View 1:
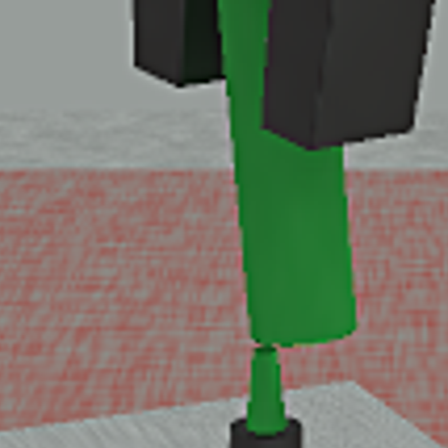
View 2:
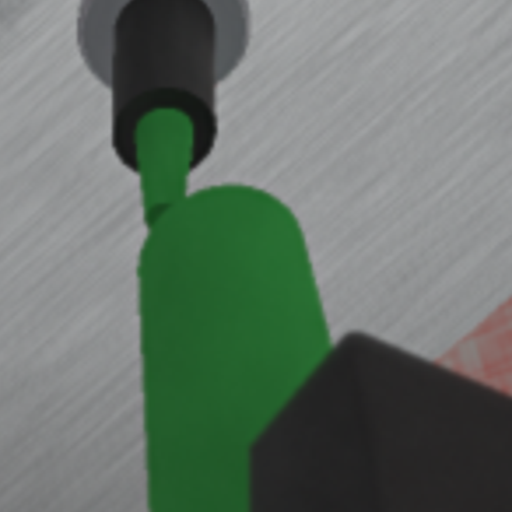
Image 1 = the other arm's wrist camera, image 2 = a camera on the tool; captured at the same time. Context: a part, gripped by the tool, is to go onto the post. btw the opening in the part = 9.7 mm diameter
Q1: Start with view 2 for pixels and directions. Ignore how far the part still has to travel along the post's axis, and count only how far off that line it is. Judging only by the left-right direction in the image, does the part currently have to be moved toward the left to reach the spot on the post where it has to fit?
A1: Yes
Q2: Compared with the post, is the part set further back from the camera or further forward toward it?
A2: Further back
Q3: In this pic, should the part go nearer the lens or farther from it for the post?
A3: Nearer
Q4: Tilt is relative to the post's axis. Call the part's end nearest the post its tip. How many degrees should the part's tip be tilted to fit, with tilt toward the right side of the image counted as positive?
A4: 3°
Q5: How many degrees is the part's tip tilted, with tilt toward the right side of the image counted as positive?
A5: -3°
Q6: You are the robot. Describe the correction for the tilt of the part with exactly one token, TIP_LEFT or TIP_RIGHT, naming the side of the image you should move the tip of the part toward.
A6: TIP_RIGHT
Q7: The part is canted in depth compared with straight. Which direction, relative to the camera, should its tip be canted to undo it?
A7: Toward the camera
